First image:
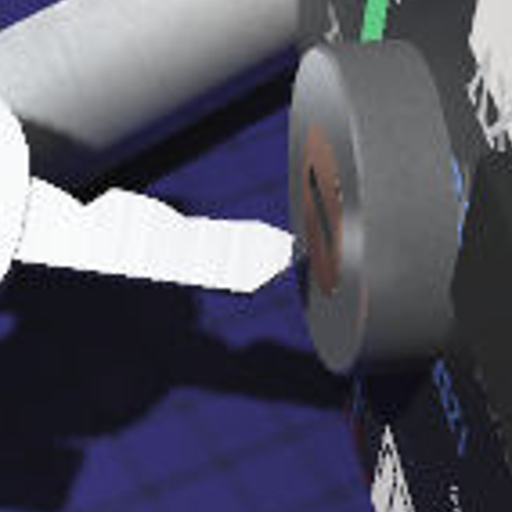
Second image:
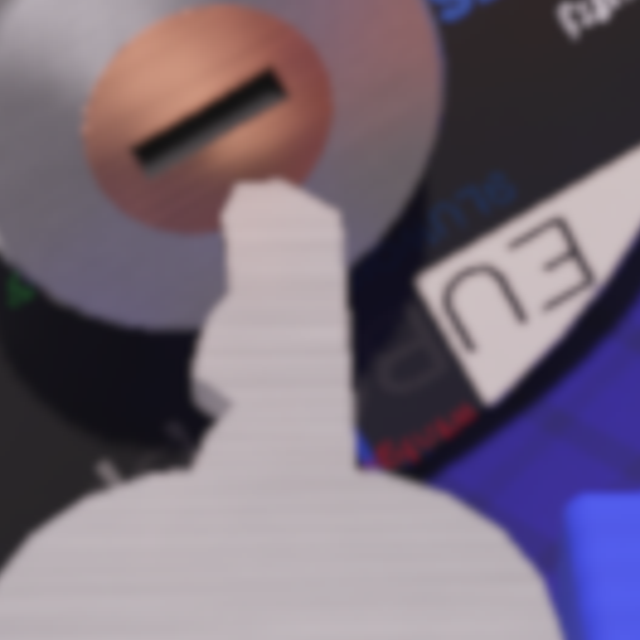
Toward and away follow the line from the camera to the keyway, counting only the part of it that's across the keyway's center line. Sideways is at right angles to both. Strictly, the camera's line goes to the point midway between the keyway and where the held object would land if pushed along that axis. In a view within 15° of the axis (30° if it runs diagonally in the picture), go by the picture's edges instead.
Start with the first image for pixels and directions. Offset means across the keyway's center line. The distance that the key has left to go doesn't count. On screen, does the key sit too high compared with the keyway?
No
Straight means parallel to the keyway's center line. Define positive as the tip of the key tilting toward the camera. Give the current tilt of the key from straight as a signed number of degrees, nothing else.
11
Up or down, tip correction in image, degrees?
Up 11°
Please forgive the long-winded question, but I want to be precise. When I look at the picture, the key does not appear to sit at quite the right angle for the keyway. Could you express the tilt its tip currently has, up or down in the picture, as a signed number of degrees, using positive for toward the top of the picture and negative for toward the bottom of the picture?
-11°
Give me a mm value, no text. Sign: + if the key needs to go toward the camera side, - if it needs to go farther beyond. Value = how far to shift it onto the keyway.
3.1
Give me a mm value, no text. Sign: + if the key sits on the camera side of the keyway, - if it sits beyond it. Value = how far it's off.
-3.1
